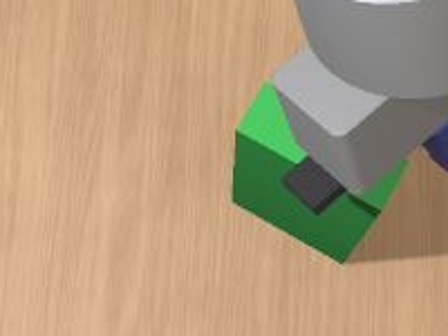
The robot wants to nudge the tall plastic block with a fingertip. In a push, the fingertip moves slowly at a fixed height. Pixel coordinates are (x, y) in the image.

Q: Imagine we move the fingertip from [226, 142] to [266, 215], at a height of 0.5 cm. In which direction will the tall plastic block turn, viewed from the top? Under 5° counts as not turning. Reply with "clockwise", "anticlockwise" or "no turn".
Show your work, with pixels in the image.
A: In the image, it goes mostly down.
The center of mass is at [308, 184]. Projected to the push's height, it's at [298, 211].
The push's line passes left of the center of mass.
Pushing down, left of the center of mass, turns it counterclockwise.
Answer: anticlockwise
